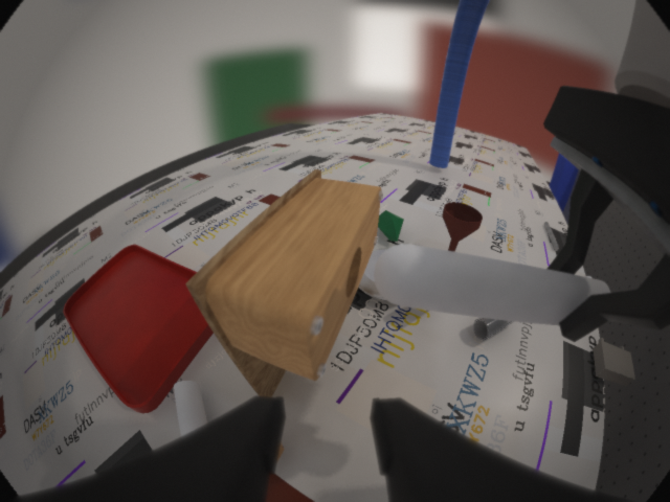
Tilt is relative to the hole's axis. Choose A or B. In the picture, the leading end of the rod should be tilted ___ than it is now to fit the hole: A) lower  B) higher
B
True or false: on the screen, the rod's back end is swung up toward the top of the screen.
True
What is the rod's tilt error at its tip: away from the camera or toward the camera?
The tip is off by 4° toward the camera.
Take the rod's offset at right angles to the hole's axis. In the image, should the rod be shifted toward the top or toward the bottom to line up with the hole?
Toward the bottom
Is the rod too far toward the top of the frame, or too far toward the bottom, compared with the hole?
Too far toward the top
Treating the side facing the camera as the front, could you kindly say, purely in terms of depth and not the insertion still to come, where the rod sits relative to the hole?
In front of it
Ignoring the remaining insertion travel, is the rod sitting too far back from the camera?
No.
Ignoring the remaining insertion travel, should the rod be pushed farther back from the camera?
Yes.
